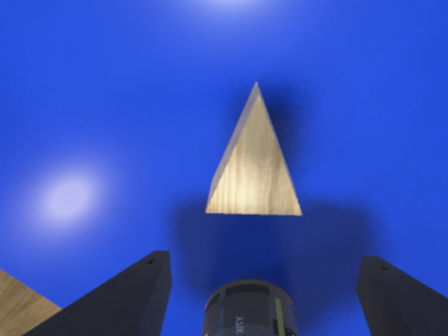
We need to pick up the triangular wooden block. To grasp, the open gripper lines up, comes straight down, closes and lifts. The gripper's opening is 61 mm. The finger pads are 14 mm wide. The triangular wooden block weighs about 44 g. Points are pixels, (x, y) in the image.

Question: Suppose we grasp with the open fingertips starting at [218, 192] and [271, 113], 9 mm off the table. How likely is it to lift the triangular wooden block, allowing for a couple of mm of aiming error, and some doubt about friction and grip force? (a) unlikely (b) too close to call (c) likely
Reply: a
